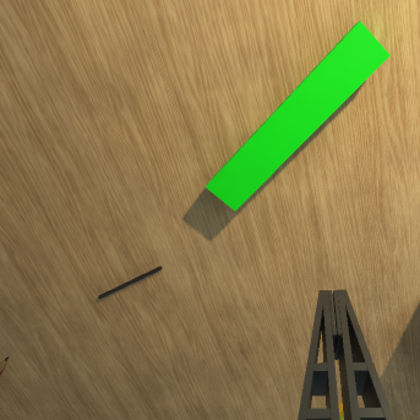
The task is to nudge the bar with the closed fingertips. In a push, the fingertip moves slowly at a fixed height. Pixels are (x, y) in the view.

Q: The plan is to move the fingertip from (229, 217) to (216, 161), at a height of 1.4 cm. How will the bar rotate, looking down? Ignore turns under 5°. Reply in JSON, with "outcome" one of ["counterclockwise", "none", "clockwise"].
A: {"outcome": "clockwise"}
